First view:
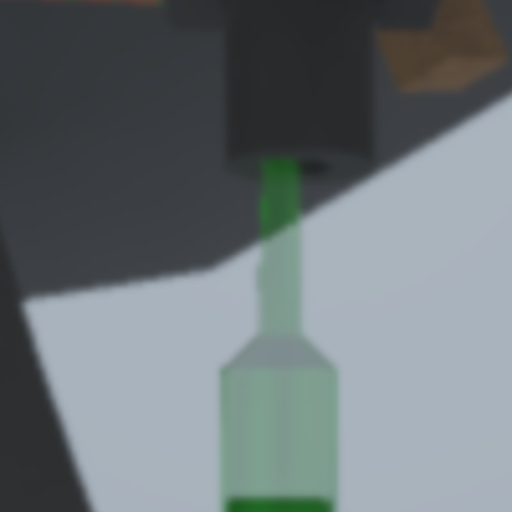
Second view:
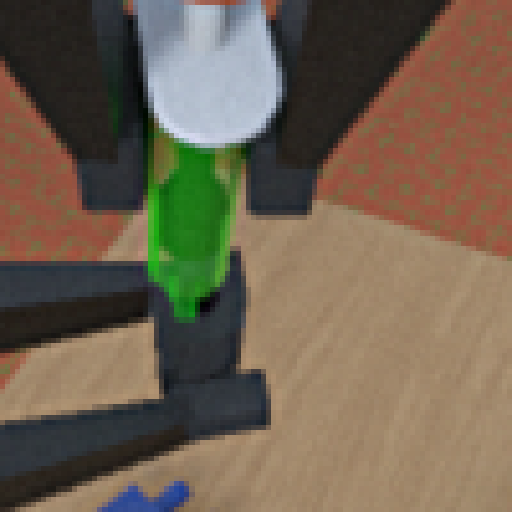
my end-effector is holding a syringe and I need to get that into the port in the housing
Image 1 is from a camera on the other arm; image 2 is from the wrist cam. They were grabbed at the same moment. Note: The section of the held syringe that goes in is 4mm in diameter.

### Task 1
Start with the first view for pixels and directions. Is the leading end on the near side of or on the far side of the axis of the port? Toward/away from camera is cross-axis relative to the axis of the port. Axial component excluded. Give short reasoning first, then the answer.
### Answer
The first view: leading end at [281, 163], port at [300, 167]
The second view: leading end at [184, 310], port at [199, 296]
Let g be the gap along the axis, d the offset away from the first view's camera, and s the offset to the right in the first view
s ≈ -1.7 mm
In the first view it looks -0.4 mm out along the axis: 0.97 g + 0.22 d = -0.4
In the second view it looks -2.1 mm across the axis (right is positive): 0.98 d - 0.19 s = -2.1
Solving: g = 0.1 mm, d = -2.5 mm
Answer: Near side
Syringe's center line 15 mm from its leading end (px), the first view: [280, 331]
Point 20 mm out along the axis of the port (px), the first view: [300, 387]
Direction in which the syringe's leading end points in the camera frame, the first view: [0.00, -0.96, 0.29]
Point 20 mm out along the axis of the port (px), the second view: [200, 242]
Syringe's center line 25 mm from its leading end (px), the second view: [189, 241]
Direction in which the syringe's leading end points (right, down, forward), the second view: [-0.04, 0.38, 0.92]
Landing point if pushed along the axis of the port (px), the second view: [184, 310]
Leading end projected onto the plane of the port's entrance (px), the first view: [281, 161]
